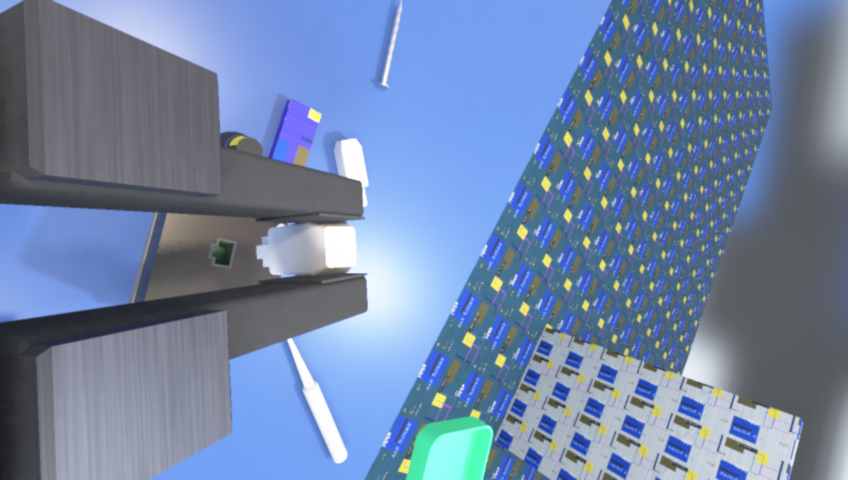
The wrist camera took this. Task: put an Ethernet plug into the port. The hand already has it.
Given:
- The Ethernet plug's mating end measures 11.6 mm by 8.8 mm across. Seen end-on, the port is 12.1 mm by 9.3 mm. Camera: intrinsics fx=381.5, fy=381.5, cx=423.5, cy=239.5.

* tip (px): (270, 251)
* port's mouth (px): (224, 253)
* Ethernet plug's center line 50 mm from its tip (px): (340, 246)
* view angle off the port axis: 14°
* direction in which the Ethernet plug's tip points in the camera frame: [-0.71, 0.05, 0.71]

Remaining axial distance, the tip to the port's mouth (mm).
Can't tell exactly when looking along the axis: probably 51 to 75 mm. A look from the side would settle it.
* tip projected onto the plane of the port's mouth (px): (224, 253)

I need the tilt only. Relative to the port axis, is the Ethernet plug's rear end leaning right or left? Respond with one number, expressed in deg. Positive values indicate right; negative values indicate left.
3

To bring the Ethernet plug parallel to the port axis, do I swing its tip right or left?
right

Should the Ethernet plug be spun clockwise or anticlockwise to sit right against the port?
clockwise

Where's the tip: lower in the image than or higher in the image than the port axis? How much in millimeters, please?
0.0 mm

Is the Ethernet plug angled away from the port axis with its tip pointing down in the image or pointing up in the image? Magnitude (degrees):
down, 1°
